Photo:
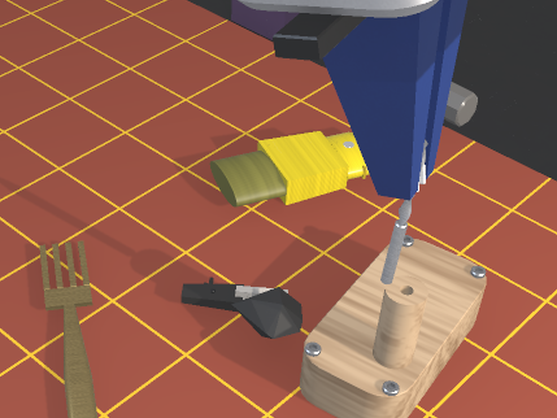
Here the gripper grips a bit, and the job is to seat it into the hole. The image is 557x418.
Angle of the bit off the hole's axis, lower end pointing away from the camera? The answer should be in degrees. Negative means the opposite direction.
1
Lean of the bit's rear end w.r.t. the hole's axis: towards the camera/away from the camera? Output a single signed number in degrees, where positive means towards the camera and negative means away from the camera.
1
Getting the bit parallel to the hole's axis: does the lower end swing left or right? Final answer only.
Right
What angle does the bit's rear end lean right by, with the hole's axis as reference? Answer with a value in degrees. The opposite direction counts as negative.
3
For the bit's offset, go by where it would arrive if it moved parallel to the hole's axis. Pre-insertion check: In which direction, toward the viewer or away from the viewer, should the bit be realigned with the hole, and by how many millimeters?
Toward the viewer, 2 mm
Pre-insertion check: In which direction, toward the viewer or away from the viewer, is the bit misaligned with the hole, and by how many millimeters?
Away from the viewer, 2 mm
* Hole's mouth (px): (406, 290)
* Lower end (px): (386, 281)
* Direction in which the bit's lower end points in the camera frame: [-0.07, 0.70, 0.71]
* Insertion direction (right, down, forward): [-0.03, 0.72, 0.69]
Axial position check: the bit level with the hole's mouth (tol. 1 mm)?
Yes
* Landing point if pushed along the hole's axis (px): (386, 281)
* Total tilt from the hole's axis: 3°
